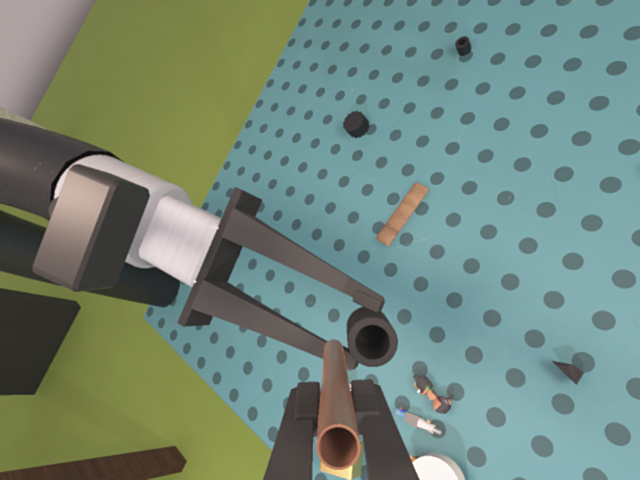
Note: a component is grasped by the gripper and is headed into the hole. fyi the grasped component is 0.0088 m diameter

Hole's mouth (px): [372, 342]
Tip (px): [333, 348]
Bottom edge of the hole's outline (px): [372, 359]
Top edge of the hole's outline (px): [372, 324]
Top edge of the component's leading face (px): [333, 339]
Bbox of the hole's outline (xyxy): [355, 324, 390, 359]
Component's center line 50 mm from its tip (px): [334, 376]
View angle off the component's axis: 10 degrees
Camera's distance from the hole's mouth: 19.1 cm
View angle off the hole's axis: 14 degrees
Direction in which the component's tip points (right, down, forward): [0.03, 0.09, 1.00]
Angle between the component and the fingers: 21 degrees
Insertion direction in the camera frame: [0.05, 0.02, 1.00]

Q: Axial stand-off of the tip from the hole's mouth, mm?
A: Hard to tell when looking along the axis: roughly 0 to 16 mm. A look from the side would settle it.
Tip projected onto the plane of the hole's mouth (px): [333, 348]
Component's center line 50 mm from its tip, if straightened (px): [331, 387]

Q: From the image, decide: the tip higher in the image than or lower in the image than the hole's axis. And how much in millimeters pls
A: Lower, 3 mm

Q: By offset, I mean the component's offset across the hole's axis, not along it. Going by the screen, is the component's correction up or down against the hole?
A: The correction is up on the screen.

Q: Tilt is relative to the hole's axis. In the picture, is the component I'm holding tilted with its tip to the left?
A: Yes

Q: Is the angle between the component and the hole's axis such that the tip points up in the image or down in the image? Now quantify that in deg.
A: Down, 4 degrees
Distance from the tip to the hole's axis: 18 mm
